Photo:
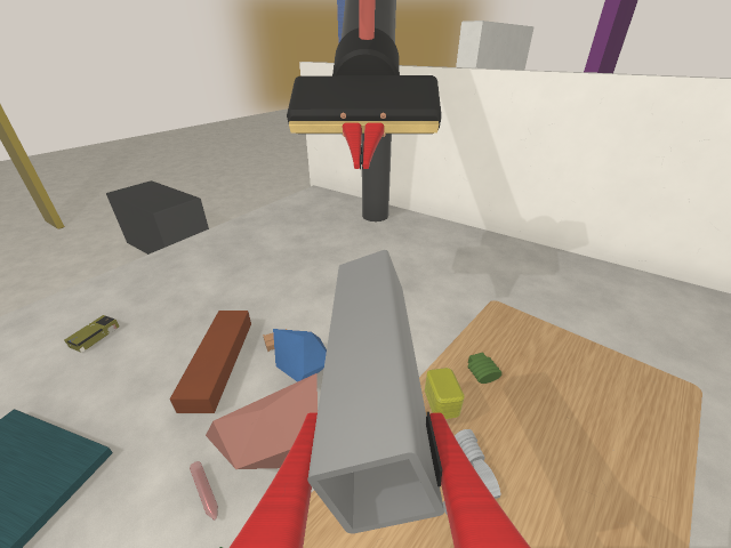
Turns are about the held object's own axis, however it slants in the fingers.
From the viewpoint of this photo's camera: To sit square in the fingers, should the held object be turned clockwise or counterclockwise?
Clockwise
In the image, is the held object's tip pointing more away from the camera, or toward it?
Away
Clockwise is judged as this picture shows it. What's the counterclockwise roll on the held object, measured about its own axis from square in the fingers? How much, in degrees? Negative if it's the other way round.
+21
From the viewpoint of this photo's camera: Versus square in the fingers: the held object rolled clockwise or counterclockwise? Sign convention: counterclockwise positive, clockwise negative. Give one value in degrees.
+21
